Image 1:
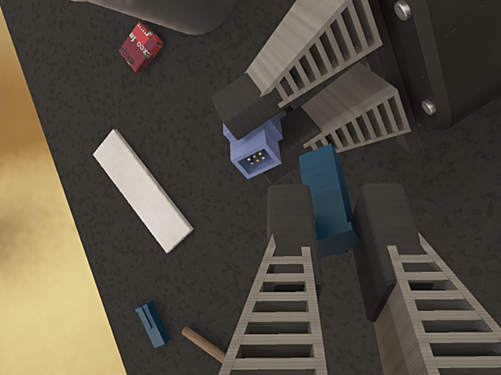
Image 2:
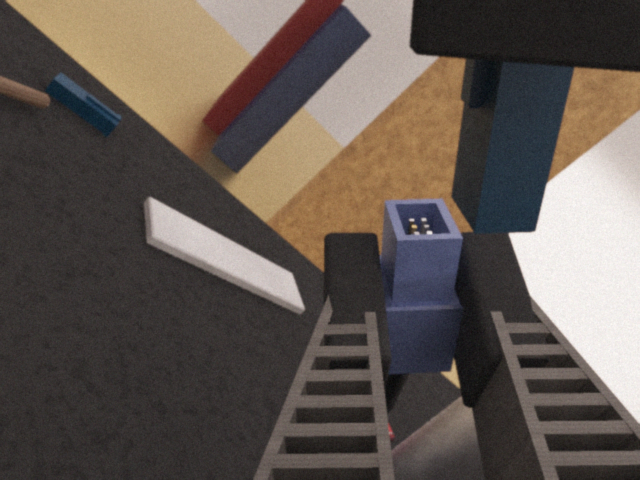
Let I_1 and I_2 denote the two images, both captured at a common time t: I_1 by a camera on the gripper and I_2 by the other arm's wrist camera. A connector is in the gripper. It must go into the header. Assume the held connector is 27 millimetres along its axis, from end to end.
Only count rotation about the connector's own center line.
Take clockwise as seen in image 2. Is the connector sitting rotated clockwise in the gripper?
no
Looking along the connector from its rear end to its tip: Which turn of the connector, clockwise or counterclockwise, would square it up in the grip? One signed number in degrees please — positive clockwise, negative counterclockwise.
+30
